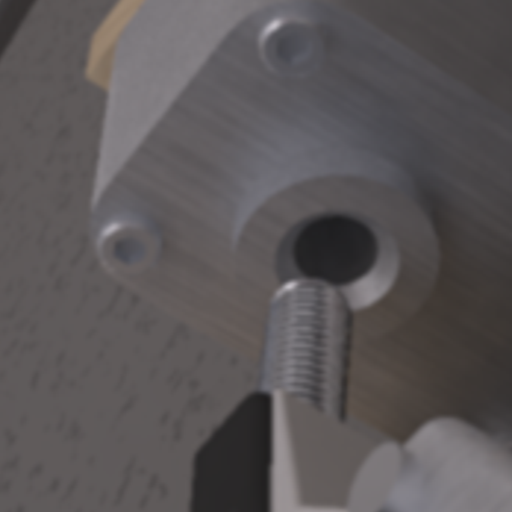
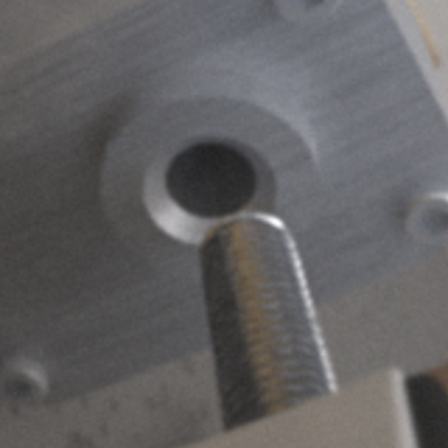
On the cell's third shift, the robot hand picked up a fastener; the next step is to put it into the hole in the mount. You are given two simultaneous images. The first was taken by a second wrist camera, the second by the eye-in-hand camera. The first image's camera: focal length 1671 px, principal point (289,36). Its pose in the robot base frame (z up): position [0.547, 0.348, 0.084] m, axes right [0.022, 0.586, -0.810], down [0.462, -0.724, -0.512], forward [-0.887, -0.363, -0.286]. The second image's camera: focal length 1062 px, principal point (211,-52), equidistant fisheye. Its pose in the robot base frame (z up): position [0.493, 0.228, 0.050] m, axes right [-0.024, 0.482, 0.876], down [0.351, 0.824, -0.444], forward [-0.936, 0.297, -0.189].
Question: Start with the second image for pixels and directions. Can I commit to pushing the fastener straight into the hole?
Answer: Not yet. Swing the fastener's back end 6° left and 3° away from the camera, pivoting on its tip. Move the fastener 3 mm left and 2 mm away from the camera. Then slide it straight in.
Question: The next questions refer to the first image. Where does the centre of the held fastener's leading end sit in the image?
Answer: (310,314)
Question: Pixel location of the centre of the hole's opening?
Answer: (336,262)
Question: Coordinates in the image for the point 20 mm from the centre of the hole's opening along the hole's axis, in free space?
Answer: (347,394)
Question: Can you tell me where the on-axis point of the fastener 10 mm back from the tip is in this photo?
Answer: (302,377)
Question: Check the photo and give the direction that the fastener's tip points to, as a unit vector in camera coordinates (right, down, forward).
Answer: [0.08, -0.39, 0.92]
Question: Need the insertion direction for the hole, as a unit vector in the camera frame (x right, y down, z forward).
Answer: [-0.02, -0.46, 0.89]
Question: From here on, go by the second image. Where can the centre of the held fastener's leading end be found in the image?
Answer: (246,250)
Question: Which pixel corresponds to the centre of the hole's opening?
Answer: (210,192)
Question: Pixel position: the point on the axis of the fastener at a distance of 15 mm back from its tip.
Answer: (270,365)
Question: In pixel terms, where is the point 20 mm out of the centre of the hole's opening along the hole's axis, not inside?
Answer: (203,335)
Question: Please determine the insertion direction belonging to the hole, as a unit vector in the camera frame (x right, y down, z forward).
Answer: [0.02, -0.35, 0.94]
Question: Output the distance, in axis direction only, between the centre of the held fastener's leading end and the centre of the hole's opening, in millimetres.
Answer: 11 mm
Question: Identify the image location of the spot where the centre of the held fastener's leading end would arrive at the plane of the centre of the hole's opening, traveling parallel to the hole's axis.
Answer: (245,176)
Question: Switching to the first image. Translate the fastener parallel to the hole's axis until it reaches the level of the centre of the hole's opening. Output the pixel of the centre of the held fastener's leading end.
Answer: (306,244)
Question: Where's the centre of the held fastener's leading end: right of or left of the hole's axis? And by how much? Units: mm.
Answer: Left, 3 mm
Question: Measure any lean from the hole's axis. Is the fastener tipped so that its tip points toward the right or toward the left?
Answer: Its tip points toward the right.
